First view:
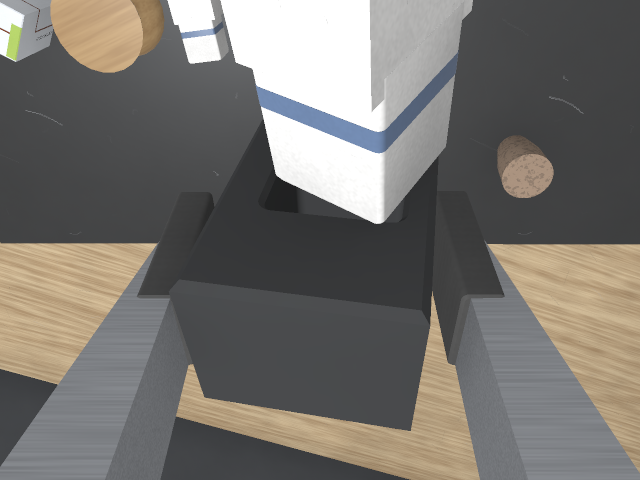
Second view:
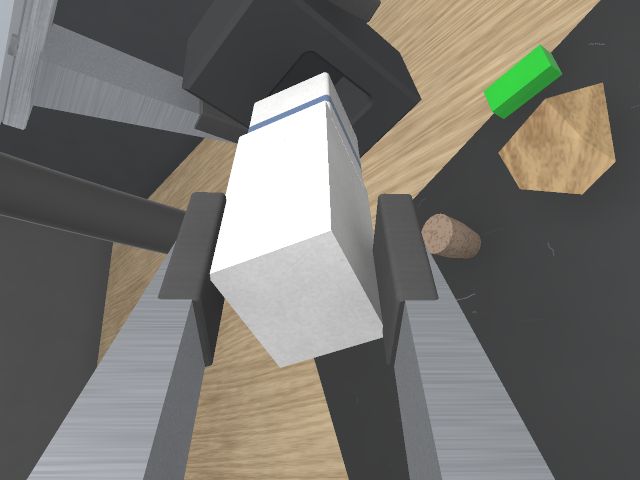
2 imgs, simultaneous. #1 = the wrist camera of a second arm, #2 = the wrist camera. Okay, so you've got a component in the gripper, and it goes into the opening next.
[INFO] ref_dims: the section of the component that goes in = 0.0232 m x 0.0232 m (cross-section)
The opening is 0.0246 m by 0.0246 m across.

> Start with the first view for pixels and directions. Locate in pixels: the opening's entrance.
(341, 171)

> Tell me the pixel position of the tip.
(361, 163)

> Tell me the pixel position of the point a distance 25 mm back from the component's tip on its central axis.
(356, 37)

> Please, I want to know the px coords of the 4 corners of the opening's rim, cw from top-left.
(293, 133), (411, 142), (401, 220), (261, 205)

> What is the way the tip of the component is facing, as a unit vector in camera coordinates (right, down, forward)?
[0.09, 0.61, 0.78]

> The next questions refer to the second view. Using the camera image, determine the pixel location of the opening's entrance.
(314, 107)

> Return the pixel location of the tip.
(306, 121)

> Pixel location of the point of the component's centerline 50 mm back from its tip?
(304, 222)

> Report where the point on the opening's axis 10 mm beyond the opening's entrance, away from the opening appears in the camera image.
(318, 127)

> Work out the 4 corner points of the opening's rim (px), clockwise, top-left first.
(308, 51), (372, 100), (318, 155), (255, 115)

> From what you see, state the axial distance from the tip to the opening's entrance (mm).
2.4 mm

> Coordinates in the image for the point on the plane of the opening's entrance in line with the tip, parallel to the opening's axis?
(306, 116)

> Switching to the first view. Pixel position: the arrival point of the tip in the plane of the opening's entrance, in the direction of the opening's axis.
(360, 173)

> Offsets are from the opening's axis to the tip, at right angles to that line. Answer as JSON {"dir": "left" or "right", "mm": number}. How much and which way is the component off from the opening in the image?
{"dir": "right", "mm": 3.7}

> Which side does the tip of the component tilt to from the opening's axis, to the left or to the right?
right

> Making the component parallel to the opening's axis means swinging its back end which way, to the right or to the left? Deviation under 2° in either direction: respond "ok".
right

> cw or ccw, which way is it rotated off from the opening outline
cw

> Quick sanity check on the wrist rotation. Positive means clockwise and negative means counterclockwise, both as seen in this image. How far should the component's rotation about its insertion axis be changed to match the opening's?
-26°

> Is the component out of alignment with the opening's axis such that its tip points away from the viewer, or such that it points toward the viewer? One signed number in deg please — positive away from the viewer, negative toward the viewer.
9

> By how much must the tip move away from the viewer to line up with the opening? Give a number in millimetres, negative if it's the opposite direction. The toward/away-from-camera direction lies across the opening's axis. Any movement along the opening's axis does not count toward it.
0.6

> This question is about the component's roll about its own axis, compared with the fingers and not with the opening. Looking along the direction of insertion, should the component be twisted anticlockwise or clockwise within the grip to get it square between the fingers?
clockwise

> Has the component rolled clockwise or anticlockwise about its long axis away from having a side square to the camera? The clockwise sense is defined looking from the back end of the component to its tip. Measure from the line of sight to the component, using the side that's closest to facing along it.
clockwise

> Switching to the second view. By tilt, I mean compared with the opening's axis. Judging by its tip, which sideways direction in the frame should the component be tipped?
Left
